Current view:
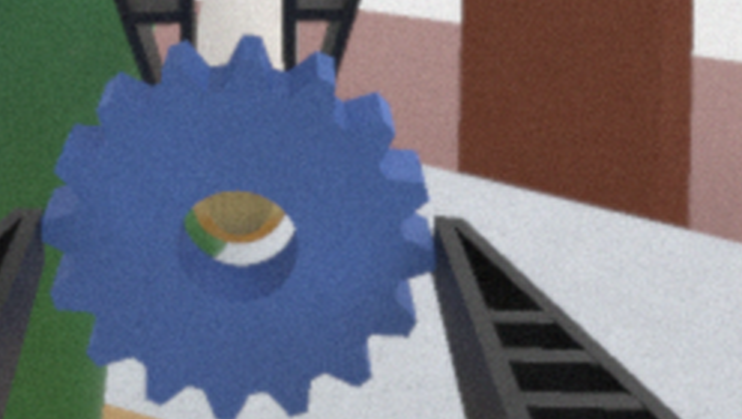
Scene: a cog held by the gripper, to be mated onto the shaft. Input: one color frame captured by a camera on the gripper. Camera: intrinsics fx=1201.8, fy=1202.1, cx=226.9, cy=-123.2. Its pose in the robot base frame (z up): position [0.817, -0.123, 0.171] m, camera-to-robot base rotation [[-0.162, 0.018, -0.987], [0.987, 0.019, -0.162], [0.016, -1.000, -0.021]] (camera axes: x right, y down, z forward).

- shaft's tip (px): (240, 204)
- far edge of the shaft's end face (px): (239, 235)
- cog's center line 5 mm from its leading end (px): (238, 233)
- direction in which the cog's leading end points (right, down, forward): [0.04, -0.21, 0.98]
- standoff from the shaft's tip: 2.5 mm
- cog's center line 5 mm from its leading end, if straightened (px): (239, 229)
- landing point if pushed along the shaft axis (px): (239, 203)

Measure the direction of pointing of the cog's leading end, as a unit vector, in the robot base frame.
[-0.98, -0.12, 0.19]

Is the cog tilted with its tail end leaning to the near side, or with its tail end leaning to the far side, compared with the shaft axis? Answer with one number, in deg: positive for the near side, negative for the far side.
-5

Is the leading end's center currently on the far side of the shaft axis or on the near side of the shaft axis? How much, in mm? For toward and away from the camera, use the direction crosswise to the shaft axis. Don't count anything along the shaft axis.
near side, 0.1 mm

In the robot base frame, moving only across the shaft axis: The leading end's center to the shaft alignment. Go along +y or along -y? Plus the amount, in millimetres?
0.0 mm

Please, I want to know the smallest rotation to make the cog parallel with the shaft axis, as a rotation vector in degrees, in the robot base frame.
[1, -5, 2]

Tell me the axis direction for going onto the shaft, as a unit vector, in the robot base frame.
[-0.98, -0.15, 0.10]
